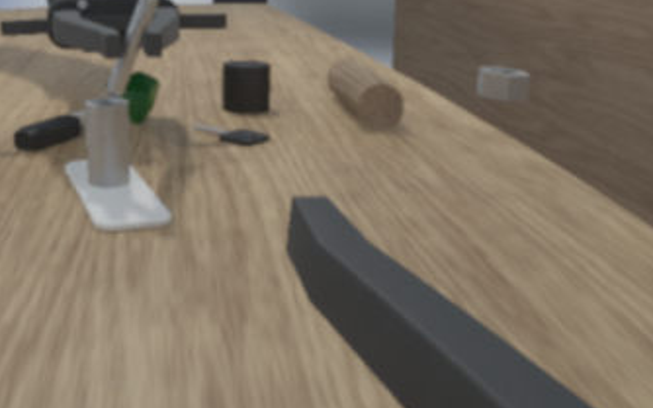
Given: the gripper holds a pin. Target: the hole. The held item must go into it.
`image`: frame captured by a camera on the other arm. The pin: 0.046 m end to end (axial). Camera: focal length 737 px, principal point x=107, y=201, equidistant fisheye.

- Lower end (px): x=112, y=96
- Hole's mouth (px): x=106, y=102
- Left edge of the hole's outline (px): x=96, y=102
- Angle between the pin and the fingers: 93 deg
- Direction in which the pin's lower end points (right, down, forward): [-0.34, 0.88, 0.33]
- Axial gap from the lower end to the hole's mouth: 2 mm
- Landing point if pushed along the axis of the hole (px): x=112, y=101
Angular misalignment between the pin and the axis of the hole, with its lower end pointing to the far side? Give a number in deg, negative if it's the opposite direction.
2
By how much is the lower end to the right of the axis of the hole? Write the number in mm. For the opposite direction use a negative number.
3
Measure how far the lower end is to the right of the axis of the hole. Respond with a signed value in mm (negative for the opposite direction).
3
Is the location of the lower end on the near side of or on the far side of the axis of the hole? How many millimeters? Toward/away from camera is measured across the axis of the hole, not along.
Unclear from this view: somewhere between 6 mm to the near side and 12 mm to the far side. I'd look again from closer, or from another side.
